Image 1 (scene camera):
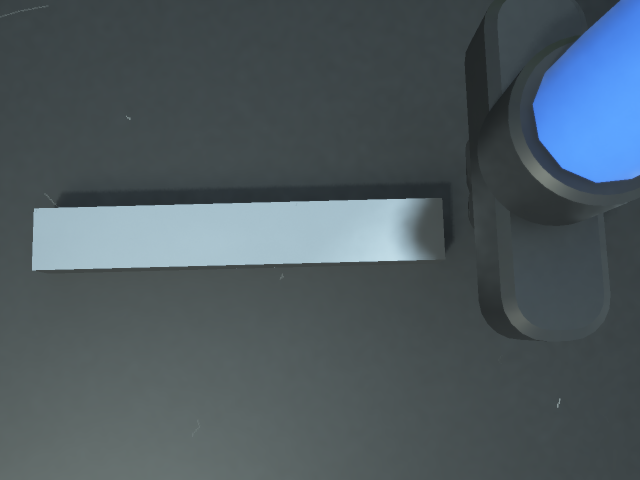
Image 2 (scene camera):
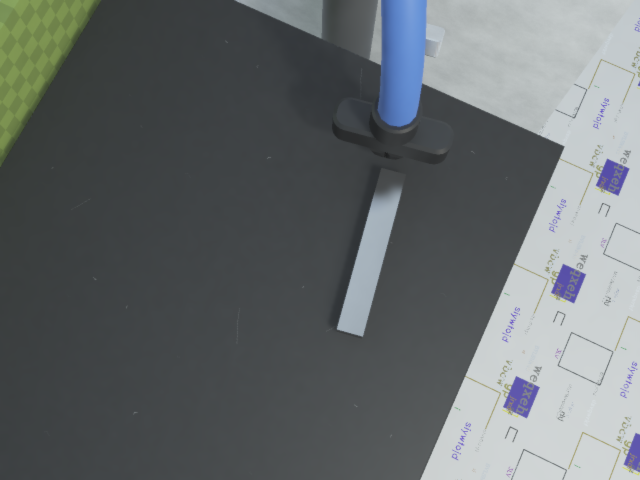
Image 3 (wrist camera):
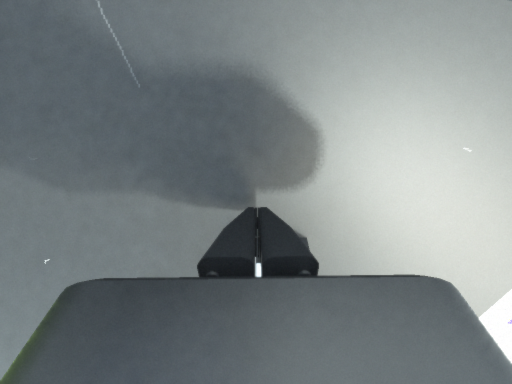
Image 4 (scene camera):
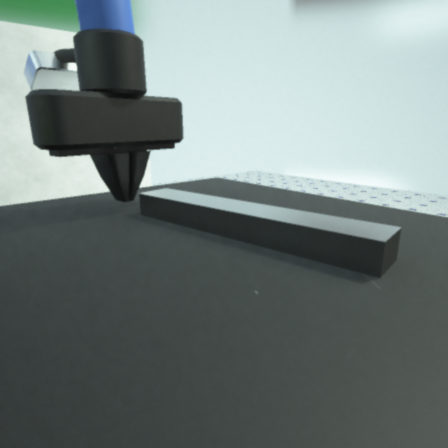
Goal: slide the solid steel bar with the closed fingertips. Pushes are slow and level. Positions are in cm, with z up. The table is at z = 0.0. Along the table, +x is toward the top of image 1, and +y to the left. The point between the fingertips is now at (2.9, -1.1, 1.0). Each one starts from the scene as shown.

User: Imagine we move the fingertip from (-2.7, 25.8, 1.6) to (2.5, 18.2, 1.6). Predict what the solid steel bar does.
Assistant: It slides, and turns clockwise by about 15° (seen from above).

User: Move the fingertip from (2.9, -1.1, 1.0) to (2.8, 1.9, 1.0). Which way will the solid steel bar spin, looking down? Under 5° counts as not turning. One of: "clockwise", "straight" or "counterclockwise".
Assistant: straight

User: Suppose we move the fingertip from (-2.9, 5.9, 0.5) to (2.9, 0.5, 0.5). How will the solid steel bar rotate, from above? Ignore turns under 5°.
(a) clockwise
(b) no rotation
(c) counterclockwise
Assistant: c
